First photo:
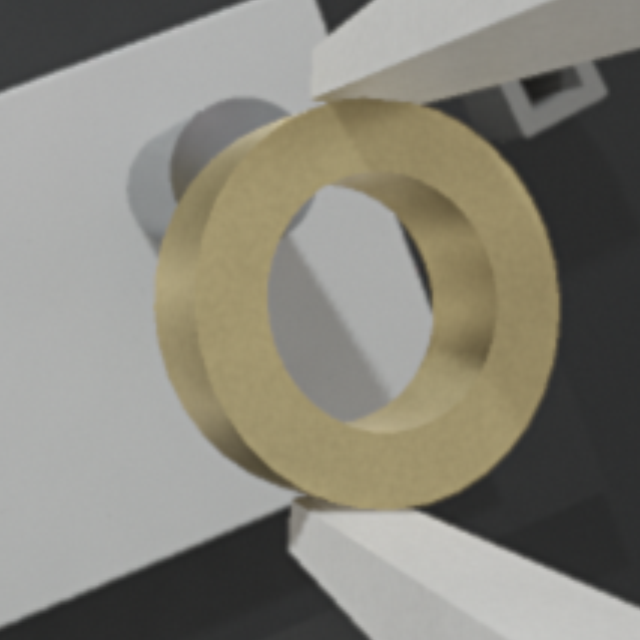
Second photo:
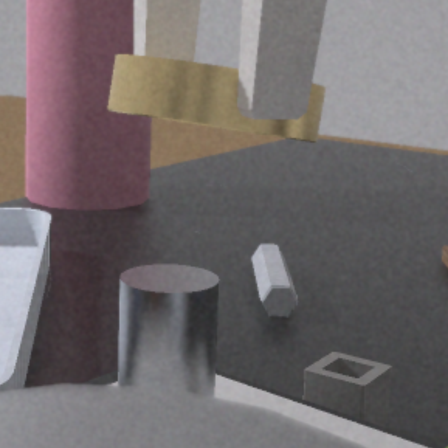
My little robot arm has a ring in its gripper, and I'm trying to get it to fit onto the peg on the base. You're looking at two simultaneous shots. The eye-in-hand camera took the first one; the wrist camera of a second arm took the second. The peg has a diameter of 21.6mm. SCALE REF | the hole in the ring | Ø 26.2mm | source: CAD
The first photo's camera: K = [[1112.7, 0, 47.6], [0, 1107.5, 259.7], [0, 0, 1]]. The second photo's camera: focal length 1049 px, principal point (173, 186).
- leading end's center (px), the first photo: (329, 303)
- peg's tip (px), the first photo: (244, 172)
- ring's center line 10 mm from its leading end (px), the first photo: (381, 301)
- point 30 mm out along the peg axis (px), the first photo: (317, 152)
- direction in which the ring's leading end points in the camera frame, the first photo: [-0.28, 0.07, 0.96]
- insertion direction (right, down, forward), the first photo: [-0.10, 0.00, 0.99]
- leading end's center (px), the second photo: (211, 126)
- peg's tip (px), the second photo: (169, 277)
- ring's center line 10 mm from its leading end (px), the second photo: (219, 76)
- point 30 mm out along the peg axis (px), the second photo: (173, 141)
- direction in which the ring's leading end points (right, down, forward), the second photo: [-0.15, 0.99, 0.06]
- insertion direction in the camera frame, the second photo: [-0.03, 0.98, 0.20]
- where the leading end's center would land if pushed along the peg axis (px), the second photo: (205, 300)
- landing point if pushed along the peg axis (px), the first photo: (240, 294)

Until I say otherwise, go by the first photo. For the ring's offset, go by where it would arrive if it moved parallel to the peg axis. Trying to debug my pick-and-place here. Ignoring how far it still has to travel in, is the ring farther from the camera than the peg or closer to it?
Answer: Closer

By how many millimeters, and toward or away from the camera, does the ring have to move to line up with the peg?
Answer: 2.2 mm away from the camera.

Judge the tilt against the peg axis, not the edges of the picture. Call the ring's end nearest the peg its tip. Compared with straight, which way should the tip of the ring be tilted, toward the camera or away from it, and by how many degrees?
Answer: Away from the camera, 11°

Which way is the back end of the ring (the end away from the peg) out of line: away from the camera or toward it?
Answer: Away from the camera

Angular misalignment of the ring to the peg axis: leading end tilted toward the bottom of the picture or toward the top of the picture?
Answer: down

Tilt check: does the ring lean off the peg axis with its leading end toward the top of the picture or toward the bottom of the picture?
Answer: down

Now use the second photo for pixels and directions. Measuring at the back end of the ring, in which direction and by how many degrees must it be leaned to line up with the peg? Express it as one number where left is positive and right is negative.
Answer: +7°

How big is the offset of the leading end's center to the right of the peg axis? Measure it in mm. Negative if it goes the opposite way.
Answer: 7.7

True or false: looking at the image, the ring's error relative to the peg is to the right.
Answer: True
